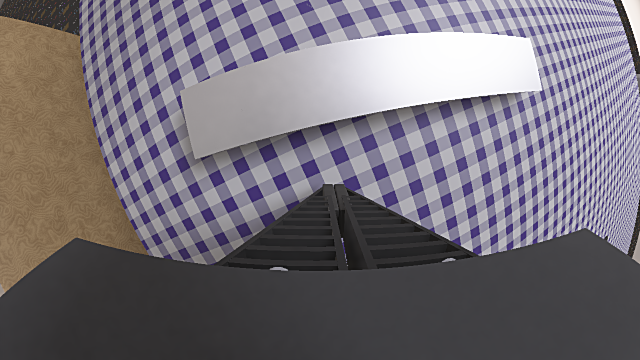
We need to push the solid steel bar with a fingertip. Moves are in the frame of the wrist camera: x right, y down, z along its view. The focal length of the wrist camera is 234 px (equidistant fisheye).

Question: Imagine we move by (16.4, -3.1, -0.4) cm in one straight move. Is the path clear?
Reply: Yes

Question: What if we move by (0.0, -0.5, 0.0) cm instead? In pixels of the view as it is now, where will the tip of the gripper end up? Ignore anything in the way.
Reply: (333, 186)

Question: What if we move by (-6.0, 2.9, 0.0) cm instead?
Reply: (237, 240)

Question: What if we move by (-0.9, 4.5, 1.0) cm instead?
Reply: (317, 262)

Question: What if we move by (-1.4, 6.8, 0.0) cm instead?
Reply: (310, 299)
